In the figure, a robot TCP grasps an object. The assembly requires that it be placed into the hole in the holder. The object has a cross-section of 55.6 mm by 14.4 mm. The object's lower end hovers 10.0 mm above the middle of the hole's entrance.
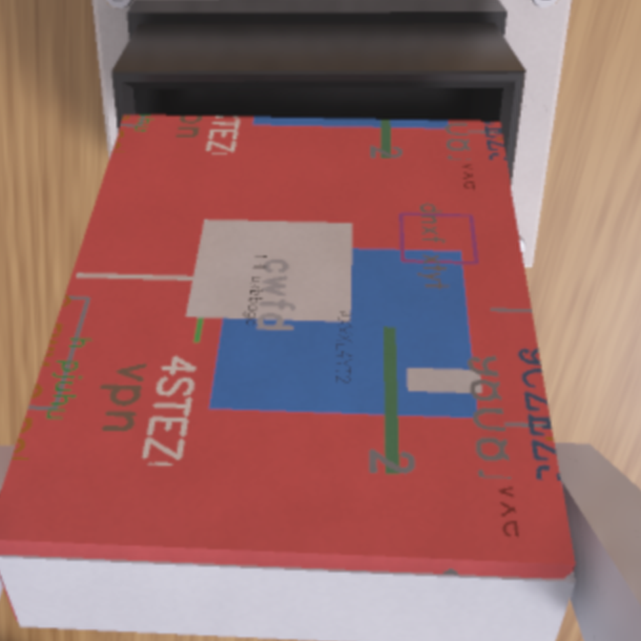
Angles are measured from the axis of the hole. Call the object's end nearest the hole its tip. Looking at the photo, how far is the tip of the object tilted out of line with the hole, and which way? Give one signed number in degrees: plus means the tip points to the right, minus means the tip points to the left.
3°
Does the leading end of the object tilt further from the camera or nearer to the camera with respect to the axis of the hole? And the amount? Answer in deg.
nearer, 12°
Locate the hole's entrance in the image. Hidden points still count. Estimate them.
(316, 145)
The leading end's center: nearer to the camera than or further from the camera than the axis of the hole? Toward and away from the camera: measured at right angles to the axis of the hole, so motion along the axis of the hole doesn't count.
nearer
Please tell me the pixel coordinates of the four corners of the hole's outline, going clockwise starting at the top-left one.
(131, 91), (505, 90), (492, 197), (141, 197)
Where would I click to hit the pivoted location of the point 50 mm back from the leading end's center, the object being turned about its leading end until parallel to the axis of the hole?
(311, 313)
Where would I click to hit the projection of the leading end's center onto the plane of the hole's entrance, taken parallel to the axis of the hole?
(309, 134)
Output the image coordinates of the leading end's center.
(309, 156)
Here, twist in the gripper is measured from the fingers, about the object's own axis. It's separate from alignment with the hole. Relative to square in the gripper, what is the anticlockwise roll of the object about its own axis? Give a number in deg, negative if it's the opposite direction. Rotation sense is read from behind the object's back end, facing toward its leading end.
1
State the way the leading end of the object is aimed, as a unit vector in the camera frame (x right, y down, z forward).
[0.06, -0.72, 0.69]
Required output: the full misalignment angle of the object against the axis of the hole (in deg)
13°
